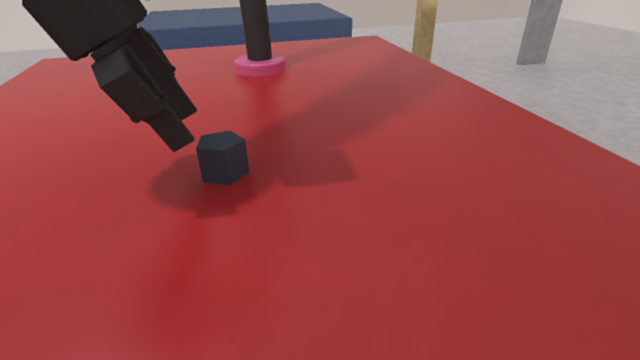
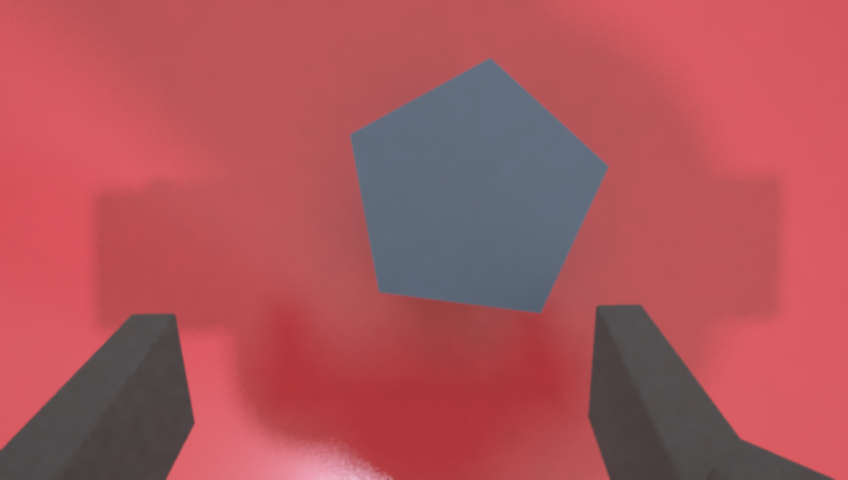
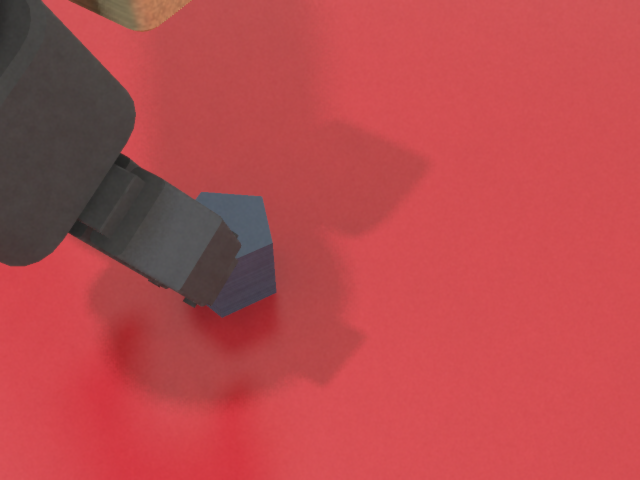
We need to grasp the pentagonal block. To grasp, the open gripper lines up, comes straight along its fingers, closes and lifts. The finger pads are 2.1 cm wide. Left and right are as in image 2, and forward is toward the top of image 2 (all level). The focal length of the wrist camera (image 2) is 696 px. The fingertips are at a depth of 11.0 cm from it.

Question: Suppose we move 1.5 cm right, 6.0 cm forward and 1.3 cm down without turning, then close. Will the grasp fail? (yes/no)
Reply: yes

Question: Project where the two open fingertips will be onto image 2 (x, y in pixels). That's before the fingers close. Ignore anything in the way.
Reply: (300, 26) and (656, 16)

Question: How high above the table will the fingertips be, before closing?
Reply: 3.2 cm

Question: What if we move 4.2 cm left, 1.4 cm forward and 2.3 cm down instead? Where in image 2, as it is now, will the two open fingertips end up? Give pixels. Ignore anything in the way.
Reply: (15, 283) and (344, 276)
